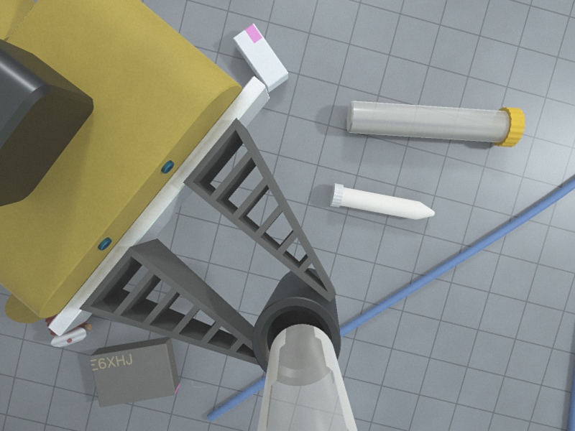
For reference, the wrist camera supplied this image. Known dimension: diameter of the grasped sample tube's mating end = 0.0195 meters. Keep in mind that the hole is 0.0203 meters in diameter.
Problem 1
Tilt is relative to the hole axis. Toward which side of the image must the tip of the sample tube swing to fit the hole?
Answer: Right
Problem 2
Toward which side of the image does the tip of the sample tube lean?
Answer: Left
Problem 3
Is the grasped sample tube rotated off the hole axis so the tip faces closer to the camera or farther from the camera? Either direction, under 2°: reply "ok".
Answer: ok
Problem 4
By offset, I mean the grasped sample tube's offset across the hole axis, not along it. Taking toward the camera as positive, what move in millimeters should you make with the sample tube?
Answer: -1 mm
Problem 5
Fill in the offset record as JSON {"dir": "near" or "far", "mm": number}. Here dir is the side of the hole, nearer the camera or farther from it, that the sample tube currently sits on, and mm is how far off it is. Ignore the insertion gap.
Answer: {"dir": "near", "mm": 1}
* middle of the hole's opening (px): (296, 341)
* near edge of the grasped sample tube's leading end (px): (307, 326)
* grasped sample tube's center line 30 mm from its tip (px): (305, 403)
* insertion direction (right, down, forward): [0.08, 0.00, 1.00]
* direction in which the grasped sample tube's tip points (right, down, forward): [0.01, 0.00, 1.00]
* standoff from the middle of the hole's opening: 13 mm
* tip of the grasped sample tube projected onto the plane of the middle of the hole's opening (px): (304, 340)
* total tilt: 4°
